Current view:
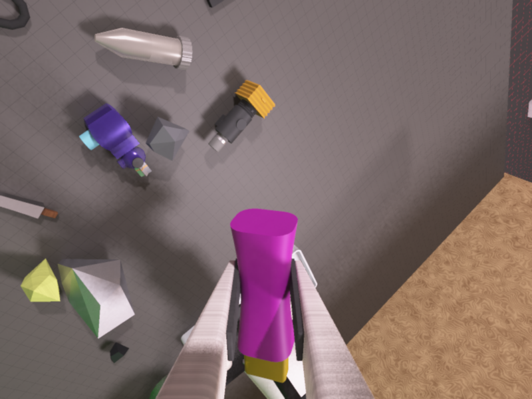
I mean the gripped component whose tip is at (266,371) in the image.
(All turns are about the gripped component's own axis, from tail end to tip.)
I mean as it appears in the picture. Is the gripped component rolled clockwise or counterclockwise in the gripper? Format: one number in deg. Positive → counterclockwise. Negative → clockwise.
-16
